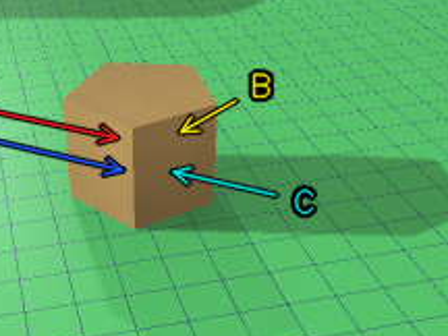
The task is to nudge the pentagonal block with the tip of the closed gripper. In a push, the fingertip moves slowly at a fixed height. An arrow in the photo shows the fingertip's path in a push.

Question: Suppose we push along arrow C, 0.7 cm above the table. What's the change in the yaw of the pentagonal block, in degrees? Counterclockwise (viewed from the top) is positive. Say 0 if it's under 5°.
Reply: 0
